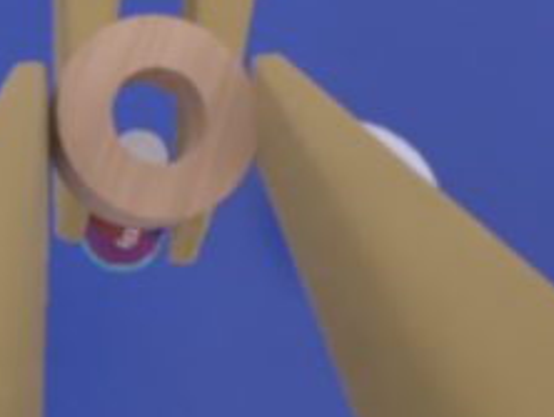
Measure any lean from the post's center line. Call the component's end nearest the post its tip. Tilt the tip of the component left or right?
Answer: Right
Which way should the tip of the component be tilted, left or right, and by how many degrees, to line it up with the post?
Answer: Right, 10 degrees
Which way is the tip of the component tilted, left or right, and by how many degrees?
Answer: Left, 10 degrees
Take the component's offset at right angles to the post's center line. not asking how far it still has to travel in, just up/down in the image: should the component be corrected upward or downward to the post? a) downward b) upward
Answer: a
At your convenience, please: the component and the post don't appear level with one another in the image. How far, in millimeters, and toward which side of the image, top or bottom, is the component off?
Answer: Toward the top, 2.3 mm
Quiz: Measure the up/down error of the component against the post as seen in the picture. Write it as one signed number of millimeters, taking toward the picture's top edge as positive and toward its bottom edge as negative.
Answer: +2.3 mm
